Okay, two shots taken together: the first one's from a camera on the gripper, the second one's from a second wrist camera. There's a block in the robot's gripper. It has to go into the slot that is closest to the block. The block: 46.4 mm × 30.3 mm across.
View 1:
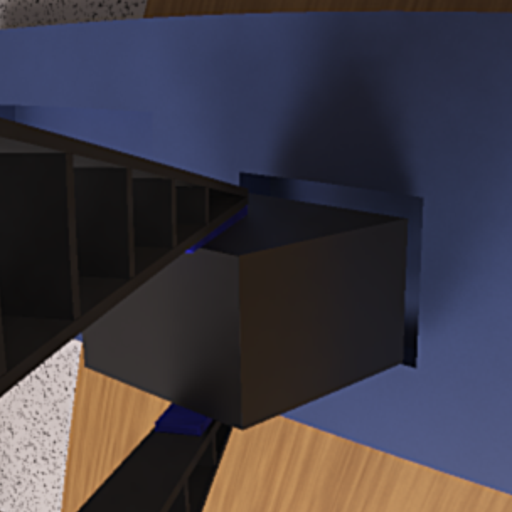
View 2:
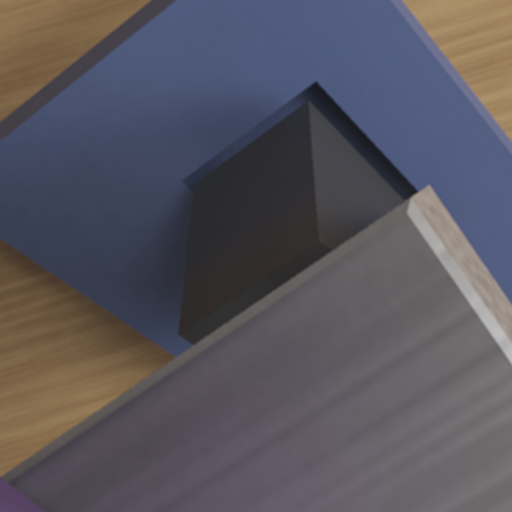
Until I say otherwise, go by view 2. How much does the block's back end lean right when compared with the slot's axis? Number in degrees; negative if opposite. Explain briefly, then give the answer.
Leading end at (326, 215)
10 mm back along its center line: (329, 242)
If it were straight, that would be at (329, 242)
The difference has a component of 0.2 px left
At about 4.87 px/mm, that's 0.2 / 4.87 = 0.0 mm
Its back end leans asin(0.0 / 10) = 0° that way
So: 0

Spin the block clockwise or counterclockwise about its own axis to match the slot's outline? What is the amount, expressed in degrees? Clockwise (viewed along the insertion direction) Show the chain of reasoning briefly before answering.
Across its leading end, its midline runs from (273, 252) to (381, 177)
Matched to the slot, that would run from (273, 252) to (381, 177)
So it's rolled about 0°
So: 0°

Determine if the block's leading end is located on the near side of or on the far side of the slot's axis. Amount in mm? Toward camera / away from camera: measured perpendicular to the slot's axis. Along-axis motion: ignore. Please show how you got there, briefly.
View 2: leading end at (326, 215), slot at (332, 213)
View 1: leading end at (318, 273), slot at (322, 264)
Let g be the gap along the axis, d the offset away from view 2's camera, and s the offset to the right in view 2
s ≈ -1.2 mm
In view 2 it looks 0.4 mm out along the axis: 0.57 g + 0.82 d = 0.4
In view 1 it looks 1.6 mm across the axis (down is positive): -0.83 d + 0.56 s = 1.6
Solving: g = 4.6 mm, d = -2.7 mm
So: 2.7 mm to the near side

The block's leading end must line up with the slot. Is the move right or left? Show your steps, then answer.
Leading end at (326, 215), slot at (332, 213)
Gap along the axis ≈ 4.6 mm
Pushed straight in, it lands at (325, 203)
Its miss has a component of 5.3 px left
Scale that way ≈ 4.59 px/mm
Offset = 5.3 / 4.59 = 1.2 mm
So: Right
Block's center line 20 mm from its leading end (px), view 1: (252, 290)
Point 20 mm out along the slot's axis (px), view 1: (259, 281)
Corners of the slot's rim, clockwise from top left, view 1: (239, 171), (423, 197), (416, 368), (240, 319)
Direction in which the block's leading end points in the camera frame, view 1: [0.58, -0.21, 0.79]
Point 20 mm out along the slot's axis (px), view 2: (337, 267)
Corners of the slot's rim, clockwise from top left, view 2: (180, 181), (316, 80), (464, 240), (344, 319)
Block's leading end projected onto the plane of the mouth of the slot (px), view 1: (332, 269)
